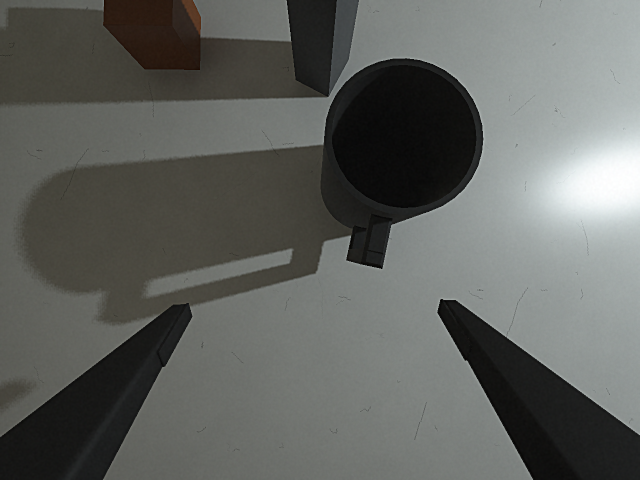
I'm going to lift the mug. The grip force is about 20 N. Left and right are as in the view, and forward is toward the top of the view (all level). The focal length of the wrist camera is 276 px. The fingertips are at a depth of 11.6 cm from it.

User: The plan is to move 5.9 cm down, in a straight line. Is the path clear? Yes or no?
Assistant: Yes
